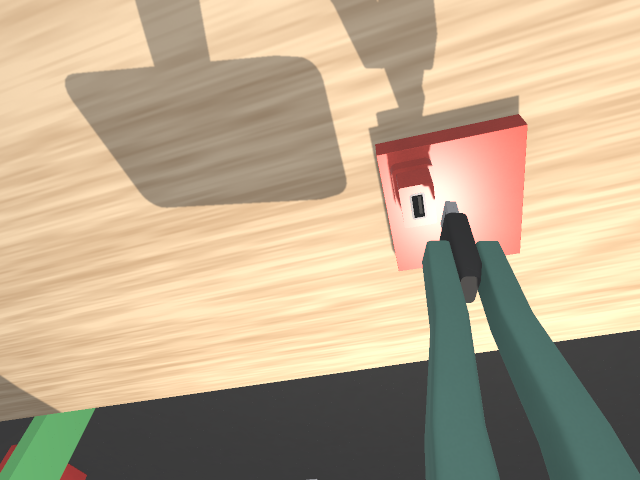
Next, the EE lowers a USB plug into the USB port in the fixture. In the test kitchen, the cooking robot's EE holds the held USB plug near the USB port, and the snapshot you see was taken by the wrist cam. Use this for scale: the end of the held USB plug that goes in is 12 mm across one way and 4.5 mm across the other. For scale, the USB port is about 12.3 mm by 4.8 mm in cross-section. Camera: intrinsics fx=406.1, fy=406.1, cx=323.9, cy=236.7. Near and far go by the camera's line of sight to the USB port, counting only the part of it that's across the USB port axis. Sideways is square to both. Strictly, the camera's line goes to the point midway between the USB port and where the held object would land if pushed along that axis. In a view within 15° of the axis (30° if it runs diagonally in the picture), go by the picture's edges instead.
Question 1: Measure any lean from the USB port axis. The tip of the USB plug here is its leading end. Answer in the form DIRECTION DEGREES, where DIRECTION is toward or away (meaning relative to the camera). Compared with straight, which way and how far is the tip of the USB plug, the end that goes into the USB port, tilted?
away 2
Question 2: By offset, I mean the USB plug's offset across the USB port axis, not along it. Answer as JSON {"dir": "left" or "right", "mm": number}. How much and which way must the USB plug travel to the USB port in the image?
{"dir": "left", "mm": 11.3}
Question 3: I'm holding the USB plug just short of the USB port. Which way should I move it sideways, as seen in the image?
Left.
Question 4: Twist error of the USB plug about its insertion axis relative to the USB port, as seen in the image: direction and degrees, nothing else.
clockwise 14°
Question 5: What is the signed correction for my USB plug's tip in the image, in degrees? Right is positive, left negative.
-2°
